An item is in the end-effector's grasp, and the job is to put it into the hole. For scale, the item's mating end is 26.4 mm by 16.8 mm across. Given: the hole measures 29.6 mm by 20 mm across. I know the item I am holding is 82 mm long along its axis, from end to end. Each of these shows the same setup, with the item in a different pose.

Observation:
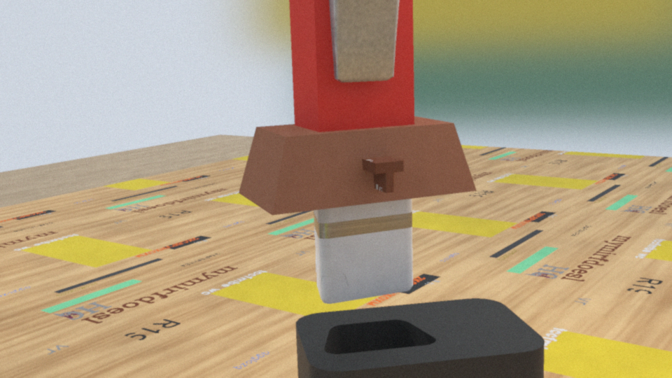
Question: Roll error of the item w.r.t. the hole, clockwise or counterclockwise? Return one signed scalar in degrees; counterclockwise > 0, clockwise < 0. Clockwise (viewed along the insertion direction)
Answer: 12
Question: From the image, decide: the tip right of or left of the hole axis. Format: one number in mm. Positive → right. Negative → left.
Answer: -4.2
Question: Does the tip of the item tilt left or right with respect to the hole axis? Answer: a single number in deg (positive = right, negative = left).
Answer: 0
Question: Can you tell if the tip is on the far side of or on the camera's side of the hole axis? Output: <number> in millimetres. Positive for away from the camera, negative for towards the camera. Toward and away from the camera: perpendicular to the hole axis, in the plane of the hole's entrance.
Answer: 5.8

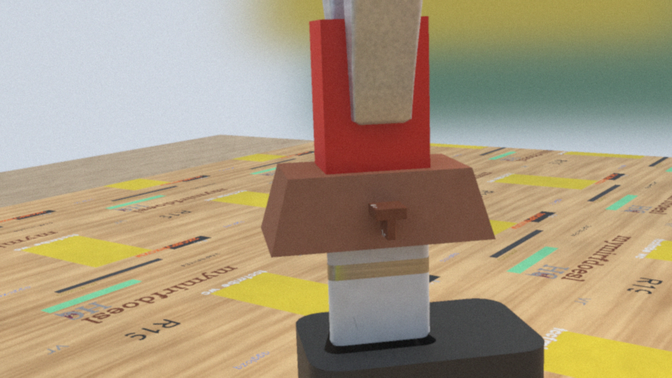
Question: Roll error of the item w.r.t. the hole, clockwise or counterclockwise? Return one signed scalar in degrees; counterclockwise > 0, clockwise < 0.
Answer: 0
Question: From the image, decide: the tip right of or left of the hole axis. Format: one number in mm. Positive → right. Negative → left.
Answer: 0.0
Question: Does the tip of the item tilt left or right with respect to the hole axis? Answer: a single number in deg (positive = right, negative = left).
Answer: 0
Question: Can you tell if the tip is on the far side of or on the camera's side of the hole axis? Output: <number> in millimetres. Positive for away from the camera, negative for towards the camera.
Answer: 0.0

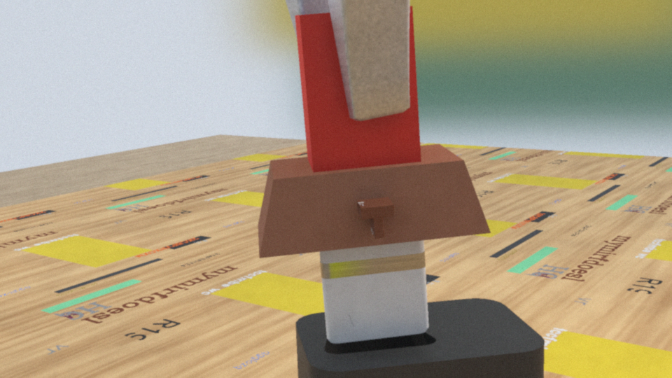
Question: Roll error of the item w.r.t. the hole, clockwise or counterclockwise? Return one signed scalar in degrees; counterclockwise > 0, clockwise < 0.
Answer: -4
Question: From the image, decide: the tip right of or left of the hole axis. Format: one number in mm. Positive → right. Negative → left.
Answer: -0.1
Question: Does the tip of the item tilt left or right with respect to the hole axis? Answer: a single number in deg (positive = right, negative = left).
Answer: 3
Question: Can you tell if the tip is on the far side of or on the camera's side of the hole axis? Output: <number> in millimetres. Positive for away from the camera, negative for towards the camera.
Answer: -2.2

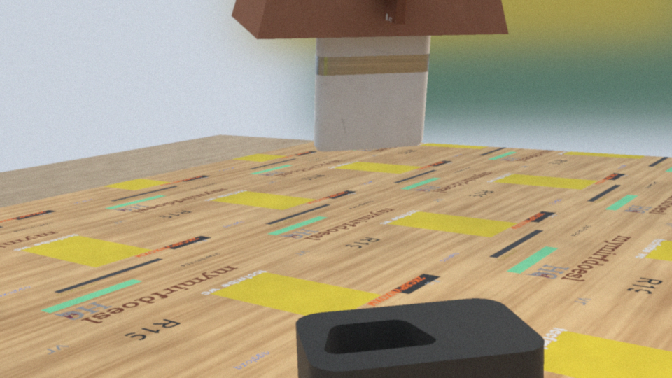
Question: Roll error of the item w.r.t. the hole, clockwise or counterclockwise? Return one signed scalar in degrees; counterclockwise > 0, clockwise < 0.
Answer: 7
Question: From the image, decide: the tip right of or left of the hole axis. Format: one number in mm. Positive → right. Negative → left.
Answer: -2.4
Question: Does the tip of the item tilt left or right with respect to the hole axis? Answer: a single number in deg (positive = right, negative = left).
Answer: -4
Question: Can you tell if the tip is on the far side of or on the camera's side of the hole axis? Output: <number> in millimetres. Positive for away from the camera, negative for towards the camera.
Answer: -12.7

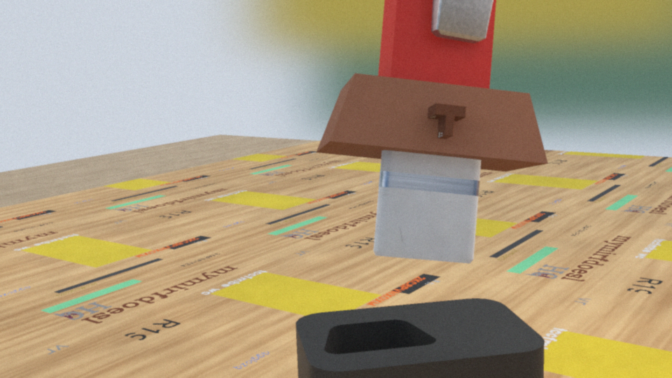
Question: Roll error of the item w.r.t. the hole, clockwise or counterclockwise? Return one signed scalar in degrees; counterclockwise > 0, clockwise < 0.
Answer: -3
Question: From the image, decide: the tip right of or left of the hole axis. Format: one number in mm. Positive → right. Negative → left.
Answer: 11.7
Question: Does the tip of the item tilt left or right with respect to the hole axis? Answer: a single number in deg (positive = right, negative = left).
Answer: -6
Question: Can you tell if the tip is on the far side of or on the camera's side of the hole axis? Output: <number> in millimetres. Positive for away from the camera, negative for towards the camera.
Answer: 2.8

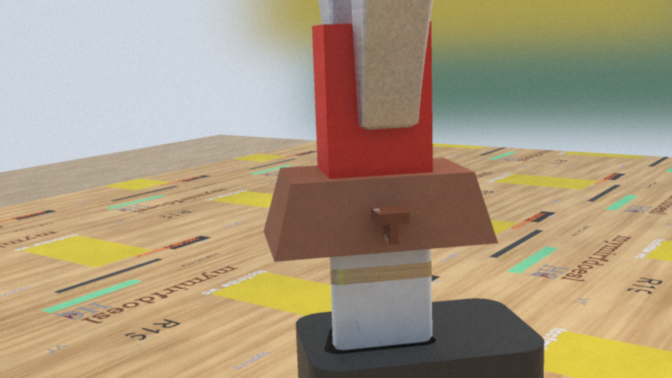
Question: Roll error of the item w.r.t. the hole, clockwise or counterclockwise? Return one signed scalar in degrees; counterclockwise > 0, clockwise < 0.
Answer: 0
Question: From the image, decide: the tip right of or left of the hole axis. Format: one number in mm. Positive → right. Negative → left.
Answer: 0.7
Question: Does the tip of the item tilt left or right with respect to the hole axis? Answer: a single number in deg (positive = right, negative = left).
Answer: 0
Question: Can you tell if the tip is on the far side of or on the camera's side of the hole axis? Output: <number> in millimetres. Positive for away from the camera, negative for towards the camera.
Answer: 0.1

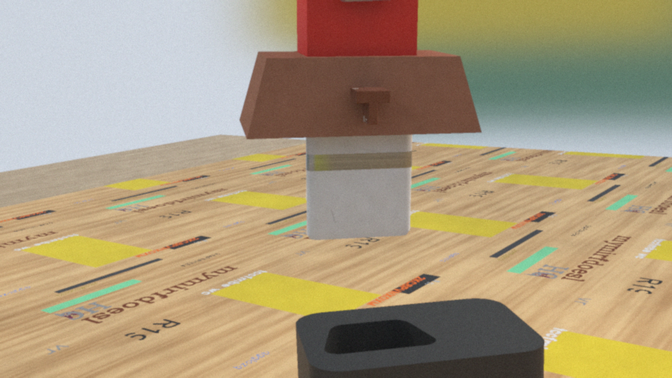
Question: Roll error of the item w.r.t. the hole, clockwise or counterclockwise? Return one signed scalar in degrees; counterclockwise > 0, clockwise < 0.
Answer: 0
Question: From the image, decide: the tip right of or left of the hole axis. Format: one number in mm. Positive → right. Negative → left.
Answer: -4.8
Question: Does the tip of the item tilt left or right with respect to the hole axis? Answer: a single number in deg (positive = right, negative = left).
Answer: -2
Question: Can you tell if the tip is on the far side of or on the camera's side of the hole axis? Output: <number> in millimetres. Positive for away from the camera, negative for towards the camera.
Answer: -1.4

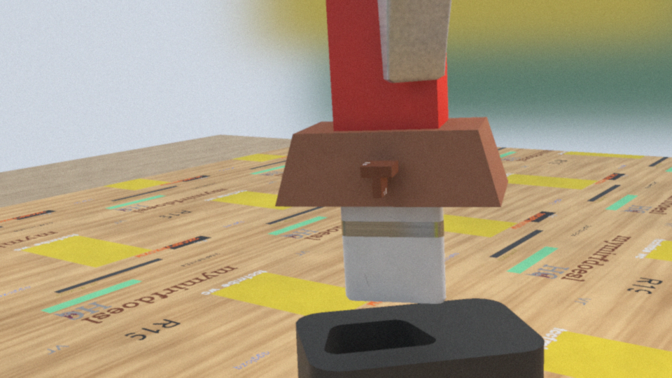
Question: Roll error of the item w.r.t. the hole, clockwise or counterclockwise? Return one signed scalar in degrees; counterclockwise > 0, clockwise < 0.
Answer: -25
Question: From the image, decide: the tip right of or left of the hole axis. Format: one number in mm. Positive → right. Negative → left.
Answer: 6.9
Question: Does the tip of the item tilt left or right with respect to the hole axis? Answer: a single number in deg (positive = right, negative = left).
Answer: 1
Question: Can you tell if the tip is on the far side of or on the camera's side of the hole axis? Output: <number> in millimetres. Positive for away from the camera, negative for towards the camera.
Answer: 2.1
